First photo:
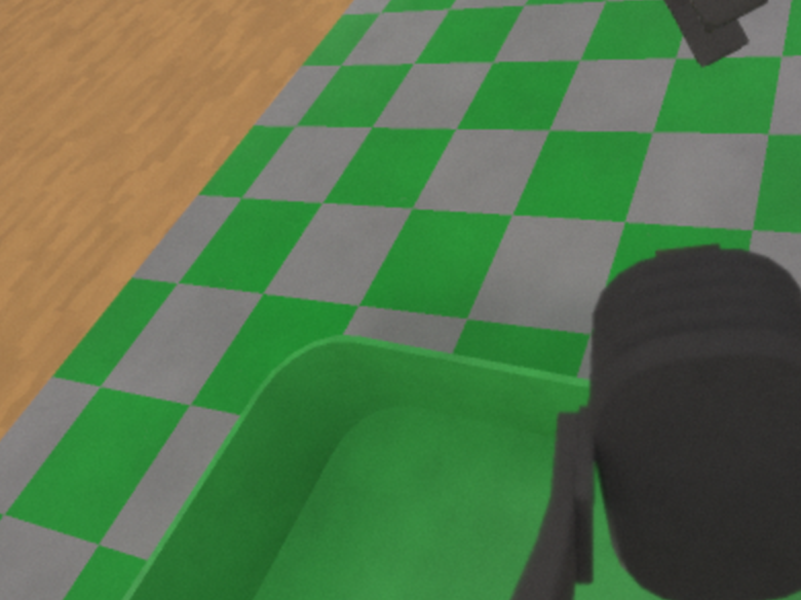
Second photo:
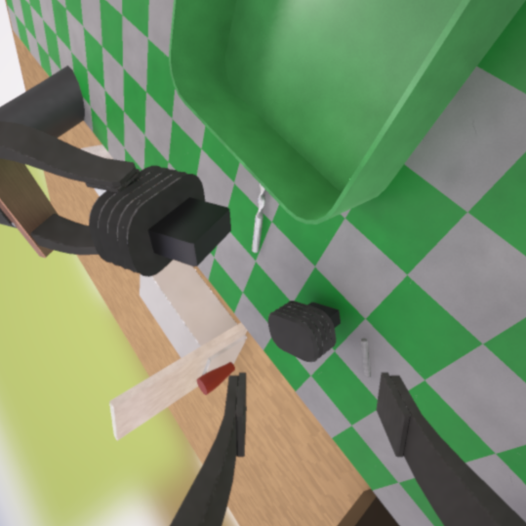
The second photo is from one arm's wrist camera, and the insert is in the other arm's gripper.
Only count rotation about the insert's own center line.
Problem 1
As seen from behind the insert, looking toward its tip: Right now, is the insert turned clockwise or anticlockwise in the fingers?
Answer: anticlockwise
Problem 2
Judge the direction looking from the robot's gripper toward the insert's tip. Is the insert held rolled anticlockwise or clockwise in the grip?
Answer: anticlockwise
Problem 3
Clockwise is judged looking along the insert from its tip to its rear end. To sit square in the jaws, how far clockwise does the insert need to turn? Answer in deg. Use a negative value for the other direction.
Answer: -8
